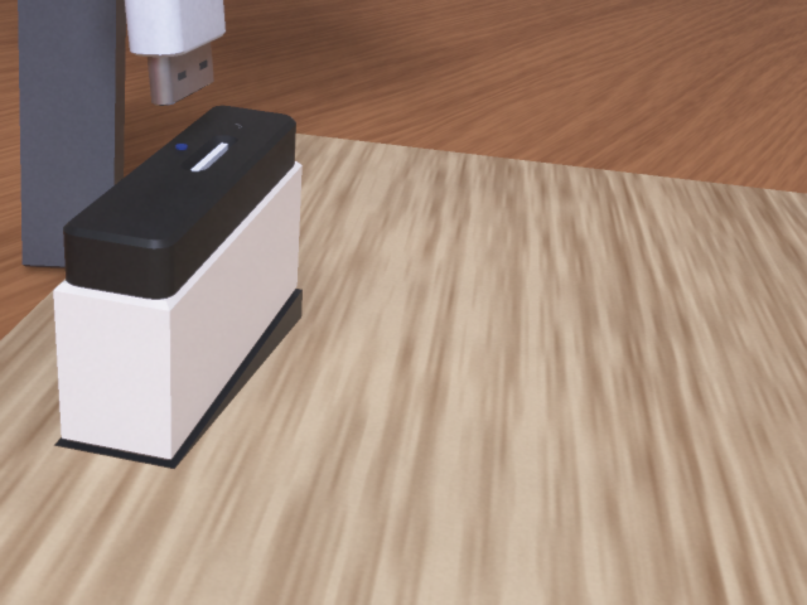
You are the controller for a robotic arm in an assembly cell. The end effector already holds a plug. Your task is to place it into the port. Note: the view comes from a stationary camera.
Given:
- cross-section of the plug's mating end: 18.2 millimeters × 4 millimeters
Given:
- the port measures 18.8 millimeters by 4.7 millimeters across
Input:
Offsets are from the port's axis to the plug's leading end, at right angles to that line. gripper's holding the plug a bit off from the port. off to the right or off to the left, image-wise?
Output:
to the left

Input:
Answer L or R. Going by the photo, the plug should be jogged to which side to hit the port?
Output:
R

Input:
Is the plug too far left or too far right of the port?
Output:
left

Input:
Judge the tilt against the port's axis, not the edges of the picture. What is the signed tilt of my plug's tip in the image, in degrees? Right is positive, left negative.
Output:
5°

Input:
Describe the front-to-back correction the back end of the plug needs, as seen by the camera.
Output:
Leaning toward the camera
